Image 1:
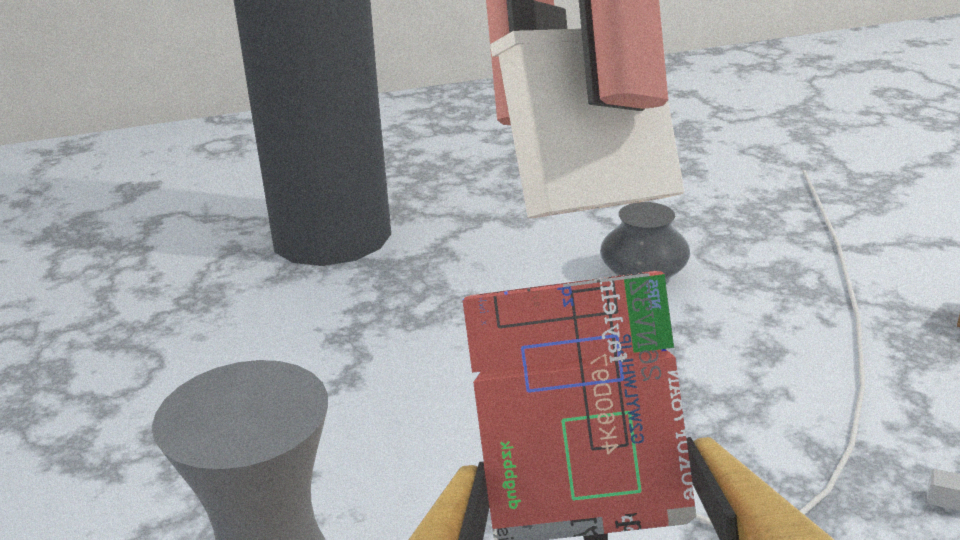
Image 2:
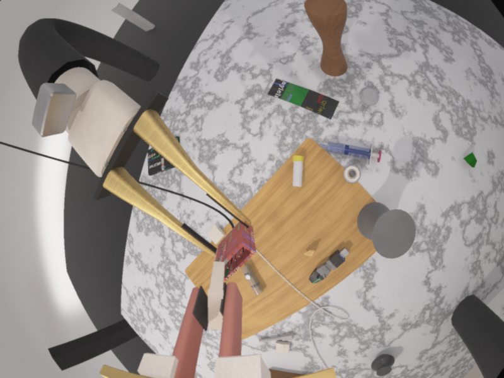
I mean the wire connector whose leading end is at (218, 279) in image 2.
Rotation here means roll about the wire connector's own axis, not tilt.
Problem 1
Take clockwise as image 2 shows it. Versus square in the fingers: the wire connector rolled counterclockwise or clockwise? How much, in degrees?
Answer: 21 deg clockwise
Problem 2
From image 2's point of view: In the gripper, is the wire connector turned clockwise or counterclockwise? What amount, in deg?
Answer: 21 deg clockwise
